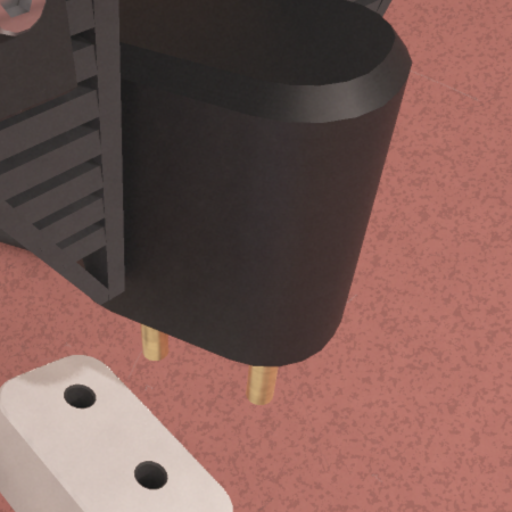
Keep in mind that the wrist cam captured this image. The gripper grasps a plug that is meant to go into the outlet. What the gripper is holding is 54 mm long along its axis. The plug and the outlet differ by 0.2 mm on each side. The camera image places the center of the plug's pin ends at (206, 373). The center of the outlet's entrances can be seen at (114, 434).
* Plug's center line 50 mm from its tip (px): (216, 62)
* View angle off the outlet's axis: 40°
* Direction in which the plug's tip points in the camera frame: [-0.01, 0.60, 0.80]

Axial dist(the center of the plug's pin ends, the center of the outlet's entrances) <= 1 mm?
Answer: No
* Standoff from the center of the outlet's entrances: 1.18 cm
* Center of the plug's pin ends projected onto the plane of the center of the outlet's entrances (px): (186, 419)

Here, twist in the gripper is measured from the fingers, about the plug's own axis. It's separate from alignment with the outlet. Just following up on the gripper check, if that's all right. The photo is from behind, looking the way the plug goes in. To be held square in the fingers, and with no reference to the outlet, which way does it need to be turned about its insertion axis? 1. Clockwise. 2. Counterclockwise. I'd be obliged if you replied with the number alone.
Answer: 1

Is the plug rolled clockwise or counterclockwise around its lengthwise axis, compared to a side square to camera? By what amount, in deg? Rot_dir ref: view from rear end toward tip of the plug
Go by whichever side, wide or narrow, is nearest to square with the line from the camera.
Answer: Clockwise, 26°

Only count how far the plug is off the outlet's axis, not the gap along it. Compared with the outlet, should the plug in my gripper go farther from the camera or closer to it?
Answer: It should go closer to the camera.

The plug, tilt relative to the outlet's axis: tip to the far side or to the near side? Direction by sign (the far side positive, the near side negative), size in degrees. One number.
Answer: 10

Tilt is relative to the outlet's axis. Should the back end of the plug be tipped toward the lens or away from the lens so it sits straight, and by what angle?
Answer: Away from the lens, 10°

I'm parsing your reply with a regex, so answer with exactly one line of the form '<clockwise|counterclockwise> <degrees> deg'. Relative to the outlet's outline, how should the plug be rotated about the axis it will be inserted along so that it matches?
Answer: clockwise 19 deg

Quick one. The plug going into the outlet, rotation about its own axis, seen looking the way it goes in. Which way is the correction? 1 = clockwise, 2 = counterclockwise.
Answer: 1

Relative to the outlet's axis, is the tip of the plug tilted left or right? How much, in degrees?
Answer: Right, 14°

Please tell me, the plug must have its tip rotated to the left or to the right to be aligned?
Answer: To the left.

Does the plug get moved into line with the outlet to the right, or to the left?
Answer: left

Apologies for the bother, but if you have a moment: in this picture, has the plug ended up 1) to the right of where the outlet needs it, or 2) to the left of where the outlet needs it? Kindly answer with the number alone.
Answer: 1
